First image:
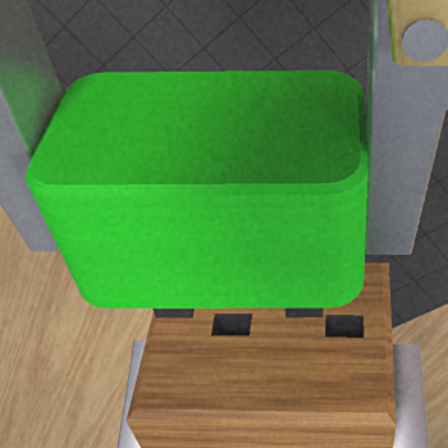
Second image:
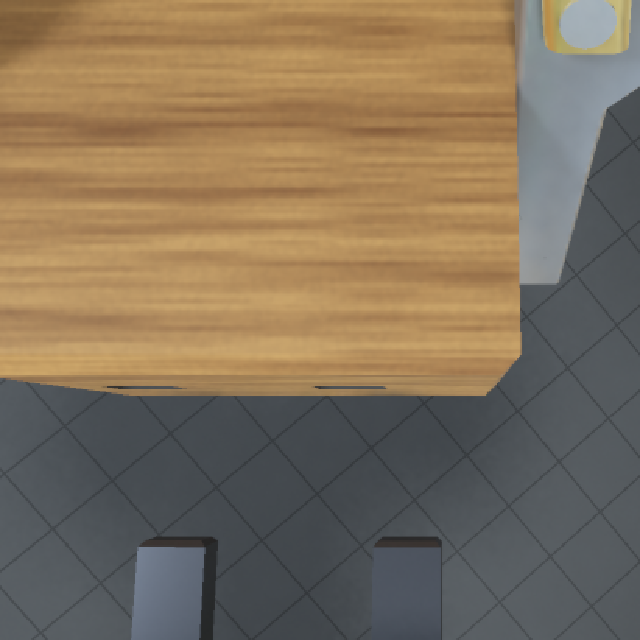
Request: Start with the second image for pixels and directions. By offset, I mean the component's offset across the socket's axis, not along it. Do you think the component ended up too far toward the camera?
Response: Yes

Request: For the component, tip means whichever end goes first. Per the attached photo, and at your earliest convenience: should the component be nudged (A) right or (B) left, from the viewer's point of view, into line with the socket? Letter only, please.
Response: B

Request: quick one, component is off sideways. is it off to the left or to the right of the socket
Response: to the right
